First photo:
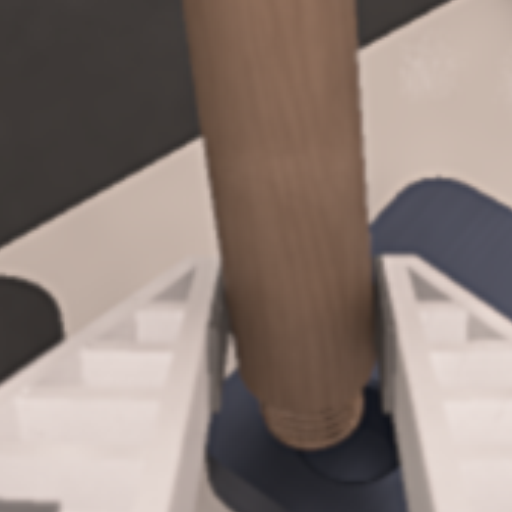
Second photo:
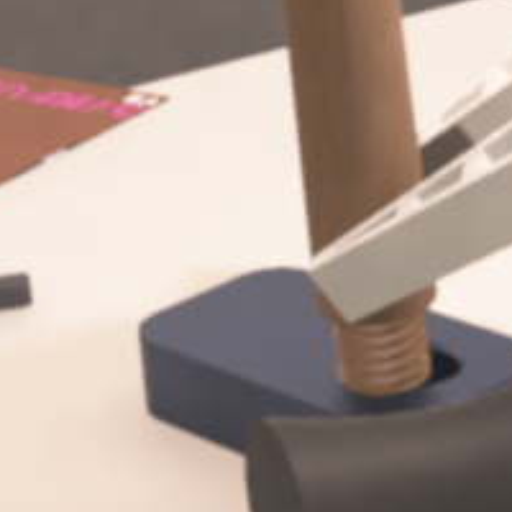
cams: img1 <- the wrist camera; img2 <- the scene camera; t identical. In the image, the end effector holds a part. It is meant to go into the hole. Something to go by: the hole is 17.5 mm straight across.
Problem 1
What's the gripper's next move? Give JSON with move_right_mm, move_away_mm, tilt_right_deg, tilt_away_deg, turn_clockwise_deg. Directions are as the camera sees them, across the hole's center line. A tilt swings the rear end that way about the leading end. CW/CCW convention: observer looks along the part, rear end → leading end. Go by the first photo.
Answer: {"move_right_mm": 6.6, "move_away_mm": -3.0, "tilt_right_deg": 4, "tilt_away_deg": -2, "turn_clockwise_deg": 0}
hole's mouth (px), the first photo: (353, 428)
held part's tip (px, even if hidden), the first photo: (311, 407)
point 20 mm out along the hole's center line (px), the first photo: (358, 360)
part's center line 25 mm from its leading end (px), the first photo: (301, 312)
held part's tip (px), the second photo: (385, 376)
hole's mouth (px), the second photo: (409, 363)
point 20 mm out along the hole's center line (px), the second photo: (403, 257)
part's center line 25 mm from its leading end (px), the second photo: (369, 245)
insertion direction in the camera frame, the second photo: [0.12, 0.91, 0.41]
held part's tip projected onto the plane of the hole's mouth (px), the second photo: (385, 379)
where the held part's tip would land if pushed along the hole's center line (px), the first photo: (311, 409)
